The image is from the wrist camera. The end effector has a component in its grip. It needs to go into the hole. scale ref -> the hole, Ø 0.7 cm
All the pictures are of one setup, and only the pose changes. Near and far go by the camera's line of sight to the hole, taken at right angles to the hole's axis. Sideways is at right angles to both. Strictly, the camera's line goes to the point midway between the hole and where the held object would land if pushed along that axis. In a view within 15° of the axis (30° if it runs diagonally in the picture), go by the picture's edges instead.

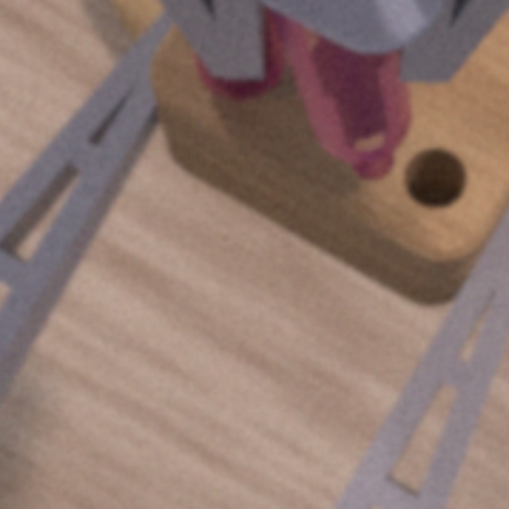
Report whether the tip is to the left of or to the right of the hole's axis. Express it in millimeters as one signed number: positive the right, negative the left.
-7
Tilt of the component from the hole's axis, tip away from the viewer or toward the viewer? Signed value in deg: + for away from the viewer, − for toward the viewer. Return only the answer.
3
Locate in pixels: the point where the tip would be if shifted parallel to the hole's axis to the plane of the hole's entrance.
(371, 175)

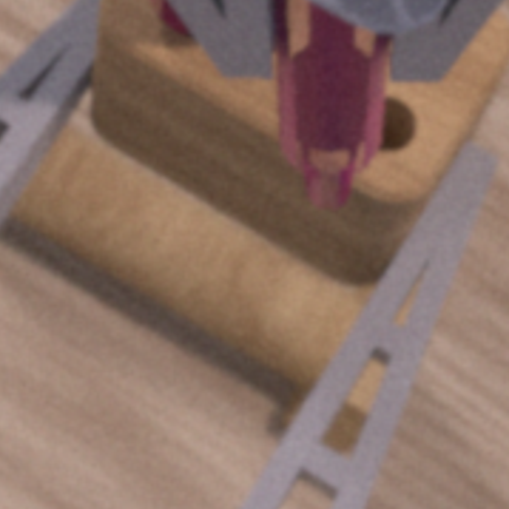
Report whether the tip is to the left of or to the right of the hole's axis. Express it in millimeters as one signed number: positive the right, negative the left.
-3
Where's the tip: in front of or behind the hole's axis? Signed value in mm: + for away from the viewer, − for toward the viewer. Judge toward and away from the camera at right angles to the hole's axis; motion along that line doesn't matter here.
-10
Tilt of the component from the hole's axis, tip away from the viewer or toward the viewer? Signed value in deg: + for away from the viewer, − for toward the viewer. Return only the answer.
10
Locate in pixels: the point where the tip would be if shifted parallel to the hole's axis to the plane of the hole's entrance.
(326, 193)

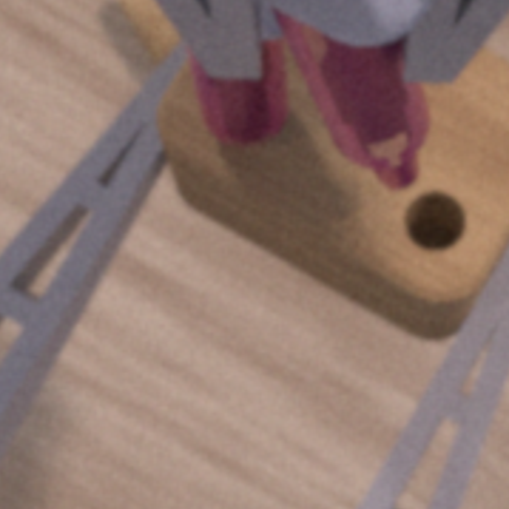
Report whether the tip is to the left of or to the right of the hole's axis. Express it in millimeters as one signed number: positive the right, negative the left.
-4
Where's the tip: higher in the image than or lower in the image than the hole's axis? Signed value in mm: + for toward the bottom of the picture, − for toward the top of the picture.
-3
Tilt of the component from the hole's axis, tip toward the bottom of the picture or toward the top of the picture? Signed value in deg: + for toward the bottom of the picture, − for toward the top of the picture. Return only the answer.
0
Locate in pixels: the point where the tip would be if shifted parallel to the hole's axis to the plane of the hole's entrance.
(395, 198)

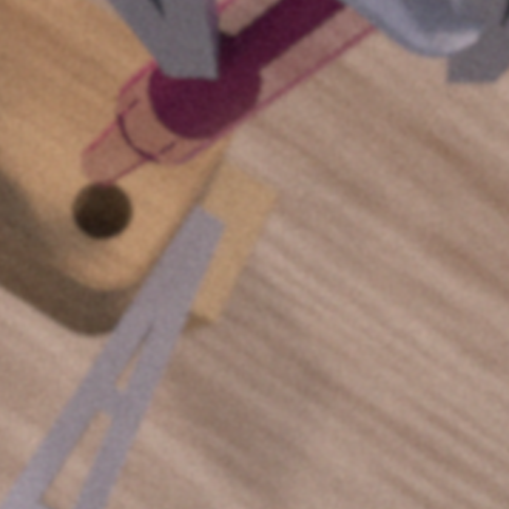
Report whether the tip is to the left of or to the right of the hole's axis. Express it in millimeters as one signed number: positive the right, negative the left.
-1
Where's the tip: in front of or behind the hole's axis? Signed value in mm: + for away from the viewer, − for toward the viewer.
-1
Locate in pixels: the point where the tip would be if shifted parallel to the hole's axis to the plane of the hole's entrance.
(88, 214)

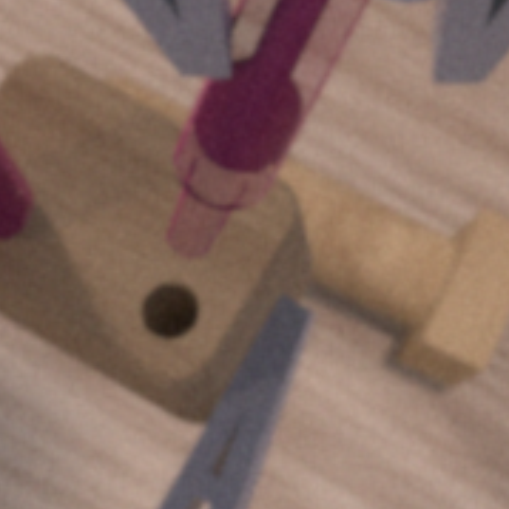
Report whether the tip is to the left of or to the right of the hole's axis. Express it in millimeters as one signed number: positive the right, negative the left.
5
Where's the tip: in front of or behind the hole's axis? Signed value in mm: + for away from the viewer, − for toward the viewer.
-3
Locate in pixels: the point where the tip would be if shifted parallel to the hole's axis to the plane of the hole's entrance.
(220, 310)

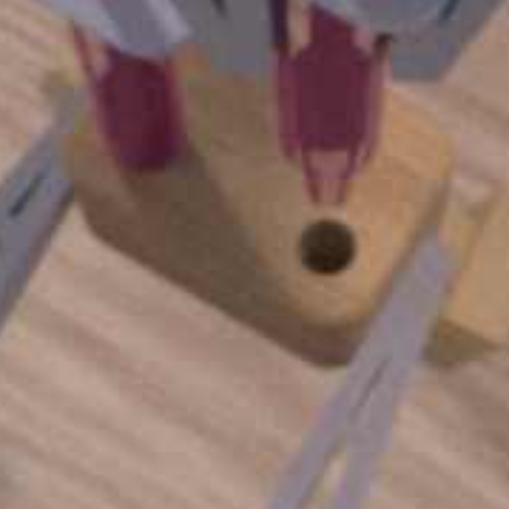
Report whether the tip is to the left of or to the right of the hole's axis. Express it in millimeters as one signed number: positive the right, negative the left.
0
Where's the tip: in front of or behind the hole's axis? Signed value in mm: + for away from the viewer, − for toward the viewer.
0
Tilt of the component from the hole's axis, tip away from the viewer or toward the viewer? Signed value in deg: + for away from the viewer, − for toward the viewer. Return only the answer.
0
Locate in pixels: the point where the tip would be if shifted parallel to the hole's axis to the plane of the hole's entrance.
(327, 247)

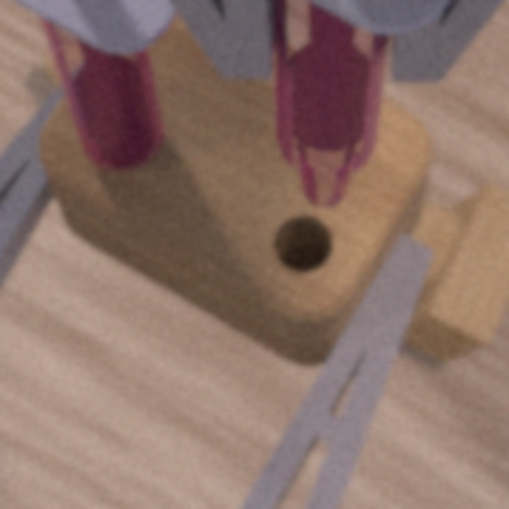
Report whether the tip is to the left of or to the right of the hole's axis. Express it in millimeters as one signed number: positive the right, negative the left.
2
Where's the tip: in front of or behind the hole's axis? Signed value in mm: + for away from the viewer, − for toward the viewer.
0
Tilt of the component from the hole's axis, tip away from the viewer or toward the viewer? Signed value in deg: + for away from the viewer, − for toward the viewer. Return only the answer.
0
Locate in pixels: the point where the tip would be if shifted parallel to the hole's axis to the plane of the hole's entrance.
(322, 246)

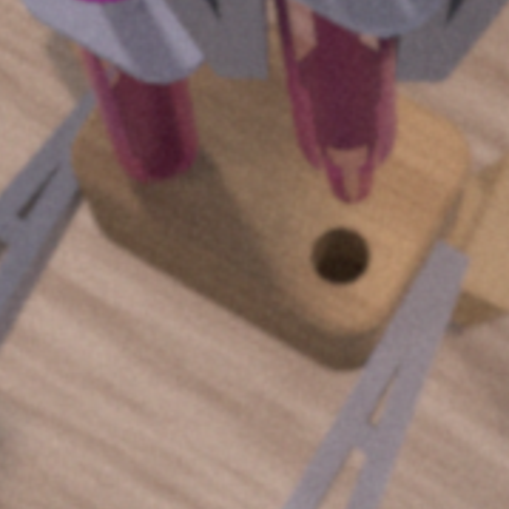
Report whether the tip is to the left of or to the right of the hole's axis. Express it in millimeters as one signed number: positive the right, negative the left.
1
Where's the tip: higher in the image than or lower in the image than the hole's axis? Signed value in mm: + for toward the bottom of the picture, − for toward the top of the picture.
-3
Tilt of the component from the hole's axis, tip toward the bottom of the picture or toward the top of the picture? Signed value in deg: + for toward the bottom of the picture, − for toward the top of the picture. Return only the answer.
1
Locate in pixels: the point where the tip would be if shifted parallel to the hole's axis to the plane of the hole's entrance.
(348, 229)
